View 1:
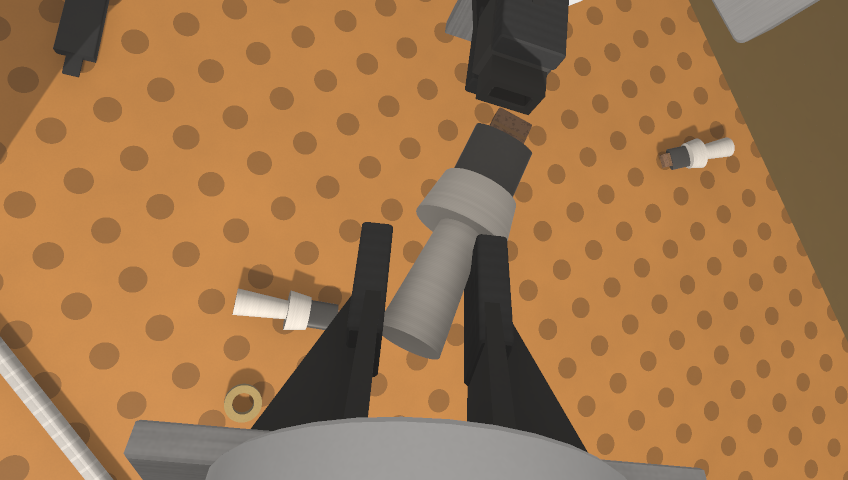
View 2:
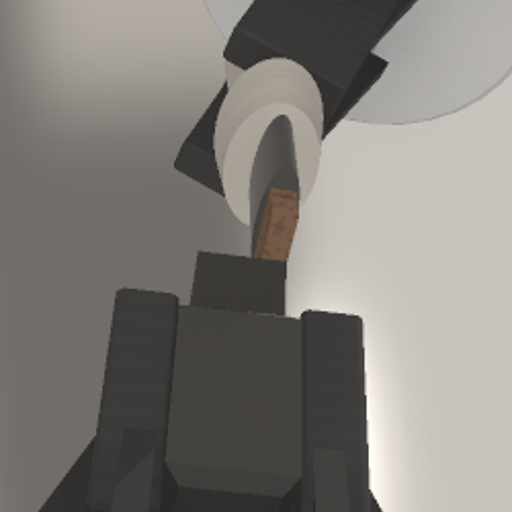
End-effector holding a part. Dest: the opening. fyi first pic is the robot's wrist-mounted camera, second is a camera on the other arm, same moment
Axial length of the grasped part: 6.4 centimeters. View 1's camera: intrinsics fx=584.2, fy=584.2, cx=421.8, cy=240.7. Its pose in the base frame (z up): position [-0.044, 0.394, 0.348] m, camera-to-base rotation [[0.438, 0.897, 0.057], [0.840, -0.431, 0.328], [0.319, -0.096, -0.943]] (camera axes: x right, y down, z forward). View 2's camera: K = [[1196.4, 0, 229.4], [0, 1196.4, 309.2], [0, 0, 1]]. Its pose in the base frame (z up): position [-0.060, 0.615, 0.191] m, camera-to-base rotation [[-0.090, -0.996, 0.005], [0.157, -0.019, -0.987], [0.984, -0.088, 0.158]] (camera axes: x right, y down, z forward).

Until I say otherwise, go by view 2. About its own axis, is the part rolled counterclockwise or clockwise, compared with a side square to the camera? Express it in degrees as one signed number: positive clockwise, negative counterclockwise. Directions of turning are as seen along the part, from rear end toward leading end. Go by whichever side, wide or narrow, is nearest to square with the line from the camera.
-17
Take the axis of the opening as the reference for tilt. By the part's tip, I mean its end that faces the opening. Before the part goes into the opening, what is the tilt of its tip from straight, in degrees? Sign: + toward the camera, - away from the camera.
+17°
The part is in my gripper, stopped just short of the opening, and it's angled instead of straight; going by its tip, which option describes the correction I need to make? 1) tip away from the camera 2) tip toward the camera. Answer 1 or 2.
1
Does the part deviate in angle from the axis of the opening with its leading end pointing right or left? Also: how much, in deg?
right, 2°
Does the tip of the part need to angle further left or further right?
Further left
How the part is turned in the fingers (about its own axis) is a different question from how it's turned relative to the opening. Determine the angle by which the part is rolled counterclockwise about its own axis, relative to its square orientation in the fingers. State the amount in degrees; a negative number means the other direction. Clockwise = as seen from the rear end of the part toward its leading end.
-9
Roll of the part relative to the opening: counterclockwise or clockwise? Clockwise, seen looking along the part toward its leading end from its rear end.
counterclockwise
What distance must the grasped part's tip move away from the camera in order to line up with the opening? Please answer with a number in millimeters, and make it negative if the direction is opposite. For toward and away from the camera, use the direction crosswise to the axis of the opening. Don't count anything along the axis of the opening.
-1
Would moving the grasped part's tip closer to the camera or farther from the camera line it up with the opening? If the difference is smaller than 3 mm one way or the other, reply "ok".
ok
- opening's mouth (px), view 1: (509, 97)
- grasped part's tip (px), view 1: (513, 119)
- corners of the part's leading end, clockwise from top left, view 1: (500, 107), (531, 124), (526, 130), (496, 113)
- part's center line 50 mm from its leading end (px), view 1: (434, 286)
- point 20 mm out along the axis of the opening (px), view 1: (503, 163)
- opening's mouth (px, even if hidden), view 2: (232, 304)
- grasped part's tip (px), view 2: (277, 249)
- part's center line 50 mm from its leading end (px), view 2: (265, 94)
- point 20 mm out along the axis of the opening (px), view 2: (239, 184)
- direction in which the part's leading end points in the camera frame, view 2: [0.00, 0.52, -0.85]
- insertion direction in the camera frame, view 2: [-0.04, 0.75, -0.66]
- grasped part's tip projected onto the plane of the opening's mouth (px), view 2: (275, 311)
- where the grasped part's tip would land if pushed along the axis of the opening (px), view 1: (516, 87)
